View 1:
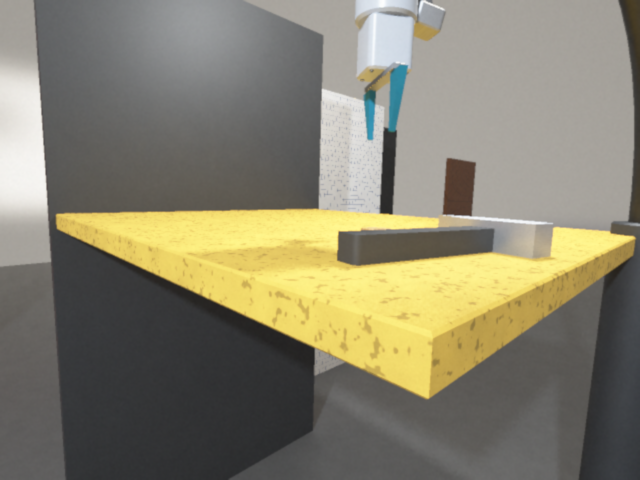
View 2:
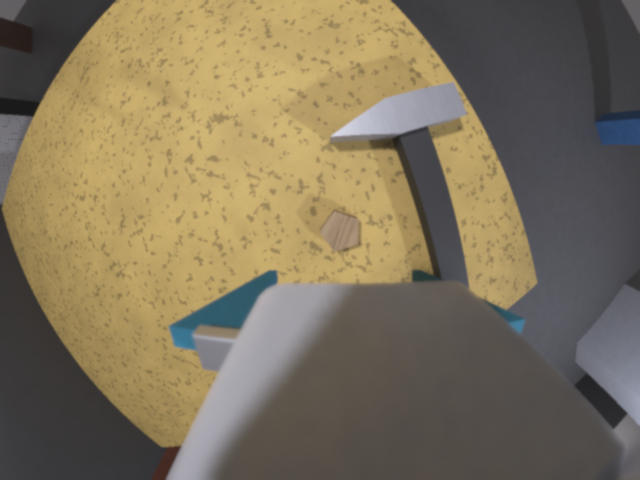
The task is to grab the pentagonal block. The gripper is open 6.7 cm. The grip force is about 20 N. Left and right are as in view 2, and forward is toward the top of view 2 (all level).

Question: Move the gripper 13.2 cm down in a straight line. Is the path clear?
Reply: No
